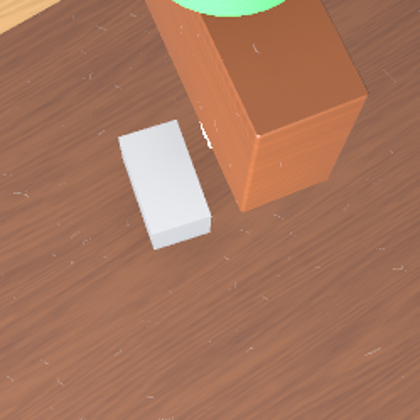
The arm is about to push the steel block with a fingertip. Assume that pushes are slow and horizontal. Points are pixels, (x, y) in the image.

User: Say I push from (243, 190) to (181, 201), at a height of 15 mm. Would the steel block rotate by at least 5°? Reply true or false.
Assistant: true
